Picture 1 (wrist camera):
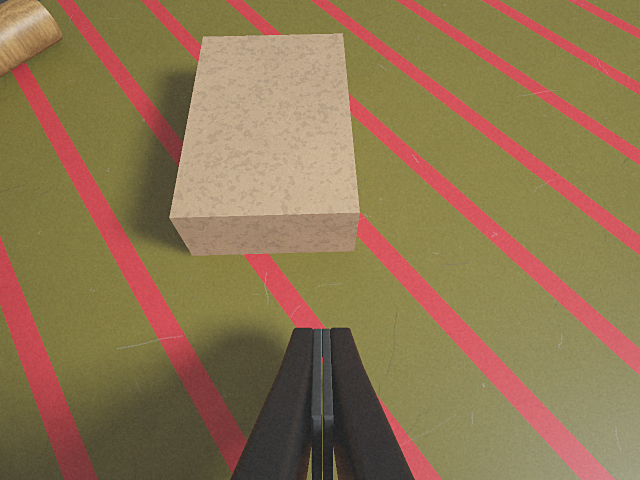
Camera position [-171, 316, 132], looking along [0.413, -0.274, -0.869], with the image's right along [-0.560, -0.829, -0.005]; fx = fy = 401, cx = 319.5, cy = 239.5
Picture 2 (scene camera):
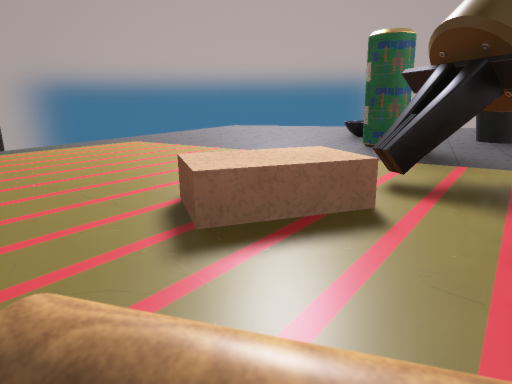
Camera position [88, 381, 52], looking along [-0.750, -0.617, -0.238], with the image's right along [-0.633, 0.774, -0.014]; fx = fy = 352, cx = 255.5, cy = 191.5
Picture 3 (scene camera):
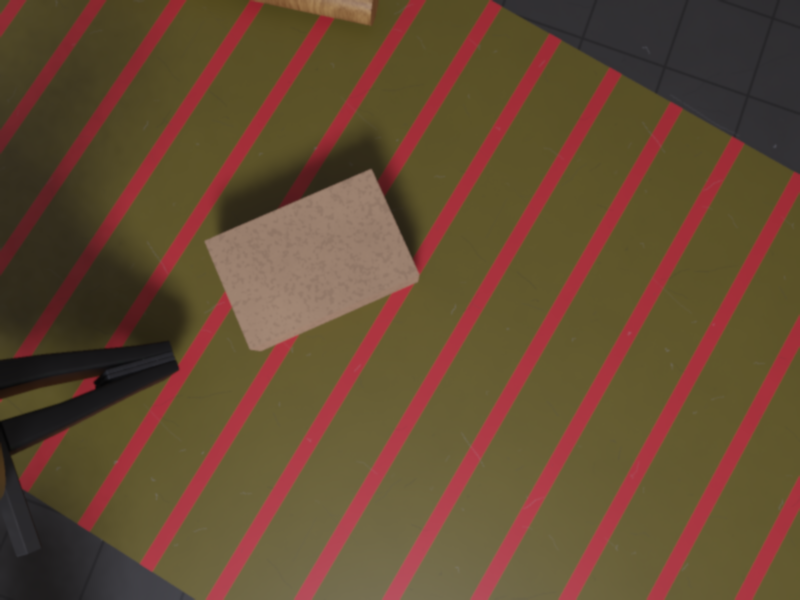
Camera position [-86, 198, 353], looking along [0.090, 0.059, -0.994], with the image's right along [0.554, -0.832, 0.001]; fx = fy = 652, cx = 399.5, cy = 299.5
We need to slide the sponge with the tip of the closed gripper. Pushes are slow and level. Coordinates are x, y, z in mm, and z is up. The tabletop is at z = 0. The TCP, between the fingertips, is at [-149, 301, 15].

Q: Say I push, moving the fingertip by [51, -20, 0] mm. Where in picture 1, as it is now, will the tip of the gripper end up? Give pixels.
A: [289, 207]

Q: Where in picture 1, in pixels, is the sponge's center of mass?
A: [273, 136]

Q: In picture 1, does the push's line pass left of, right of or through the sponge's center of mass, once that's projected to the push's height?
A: Through it

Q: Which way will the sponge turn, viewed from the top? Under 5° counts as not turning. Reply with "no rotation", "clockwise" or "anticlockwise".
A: no rotation
